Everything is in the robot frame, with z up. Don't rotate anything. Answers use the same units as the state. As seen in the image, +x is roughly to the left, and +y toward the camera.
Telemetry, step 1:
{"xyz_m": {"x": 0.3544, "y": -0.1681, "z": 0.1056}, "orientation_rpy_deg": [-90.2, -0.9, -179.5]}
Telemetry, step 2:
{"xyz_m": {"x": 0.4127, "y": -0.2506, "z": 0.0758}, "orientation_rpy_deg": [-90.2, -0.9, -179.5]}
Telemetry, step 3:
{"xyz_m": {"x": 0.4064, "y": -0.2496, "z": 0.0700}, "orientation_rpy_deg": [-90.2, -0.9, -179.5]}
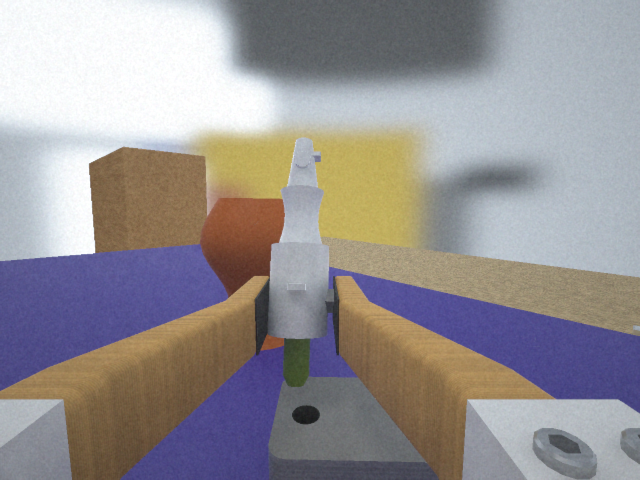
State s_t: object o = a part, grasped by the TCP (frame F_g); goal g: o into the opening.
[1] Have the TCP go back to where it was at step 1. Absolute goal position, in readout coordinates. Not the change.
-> {"x": 0.3544, "y": -0.1681, "z": 0.1056}
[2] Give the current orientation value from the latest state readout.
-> [-90.2, -0.9, -179.5]
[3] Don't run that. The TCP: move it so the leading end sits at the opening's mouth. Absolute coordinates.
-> {"x": 0.4029, "y": -0.2470, "z": 0.0617}
